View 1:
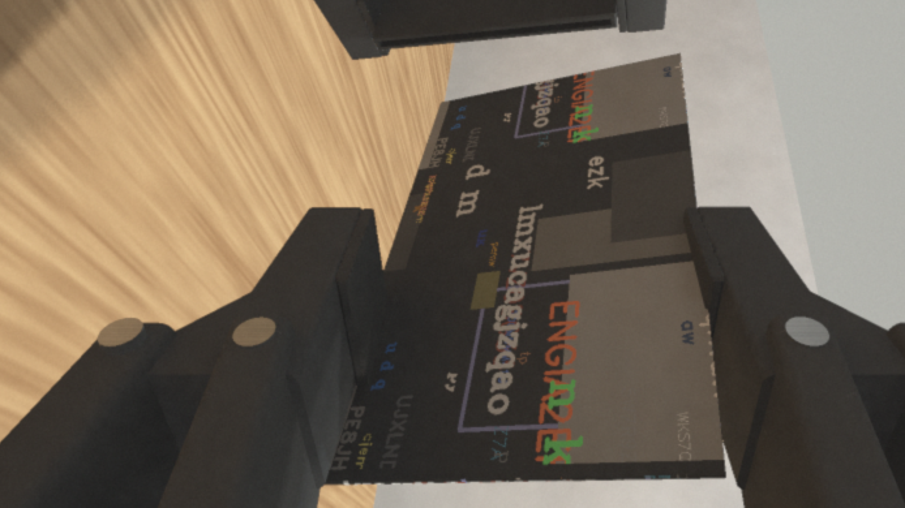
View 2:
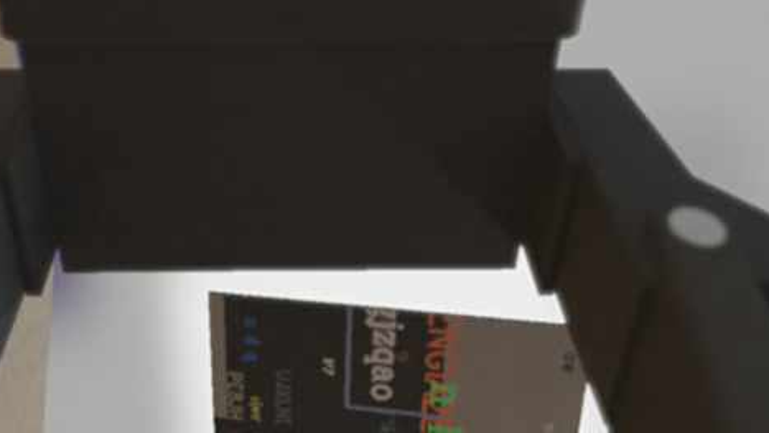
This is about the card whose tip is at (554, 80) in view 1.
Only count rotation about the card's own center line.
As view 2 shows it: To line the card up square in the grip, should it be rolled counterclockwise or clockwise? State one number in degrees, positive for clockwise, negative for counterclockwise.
-18

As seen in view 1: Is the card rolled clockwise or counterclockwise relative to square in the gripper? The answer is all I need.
Counterclockwise
